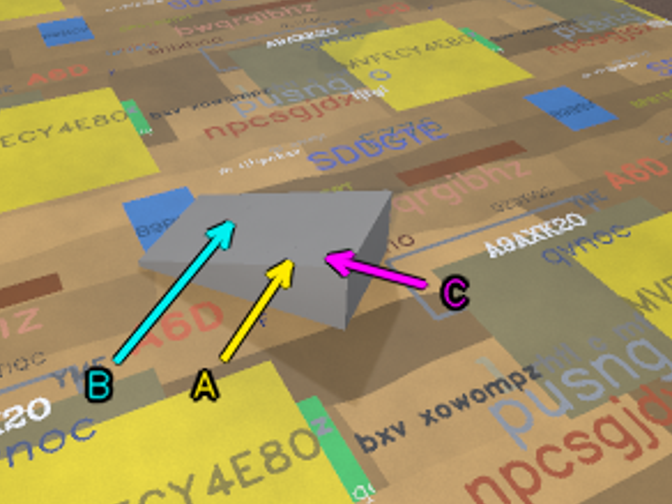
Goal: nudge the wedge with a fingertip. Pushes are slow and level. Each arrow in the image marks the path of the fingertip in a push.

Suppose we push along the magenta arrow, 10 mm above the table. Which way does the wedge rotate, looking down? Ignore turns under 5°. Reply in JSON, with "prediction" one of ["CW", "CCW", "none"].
{"prediction": "none"}
